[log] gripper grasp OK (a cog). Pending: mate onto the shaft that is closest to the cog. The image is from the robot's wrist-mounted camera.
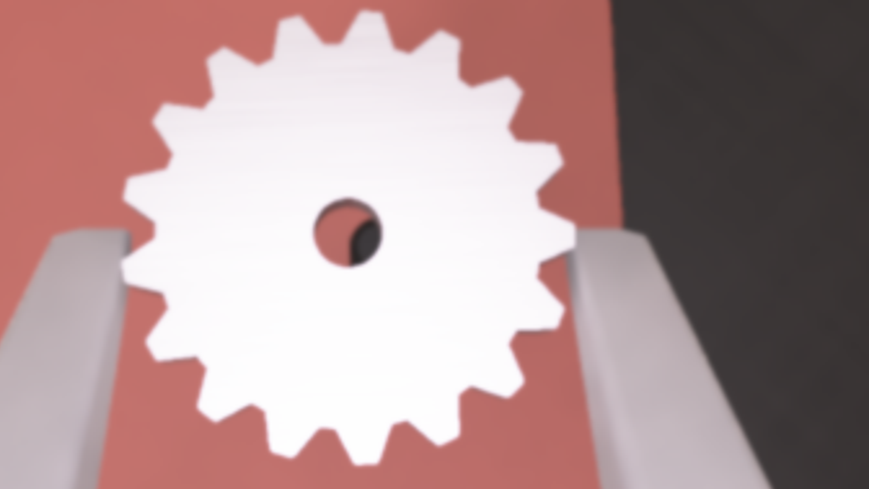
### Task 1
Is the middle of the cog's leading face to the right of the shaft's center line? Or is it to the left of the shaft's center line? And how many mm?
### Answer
Left, 2.9 mm
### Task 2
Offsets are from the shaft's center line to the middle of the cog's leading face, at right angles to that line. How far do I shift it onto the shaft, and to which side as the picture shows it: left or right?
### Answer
2.9 mm to the right
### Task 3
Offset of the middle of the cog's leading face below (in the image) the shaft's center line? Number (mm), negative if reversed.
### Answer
-0.1
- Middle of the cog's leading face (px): x=348, y=242
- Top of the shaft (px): x=379, y=246
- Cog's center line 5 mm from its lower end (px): x=347, y=236
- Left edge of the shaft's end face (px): x=358, y=246
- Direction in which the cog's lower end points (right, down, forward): [0.00, 0.17, 0.99]
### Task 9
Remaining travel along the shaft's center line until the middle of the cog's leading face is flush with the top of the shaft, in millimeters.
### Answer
Unclear from nearly end-on: probably 0 to 13 mm. A side view would settle it.
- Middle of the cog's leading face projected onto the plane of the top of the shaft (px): x=348, y=245
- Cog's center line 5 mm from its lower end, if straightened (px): x=347, y=236
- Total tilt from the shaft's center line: 0 deg
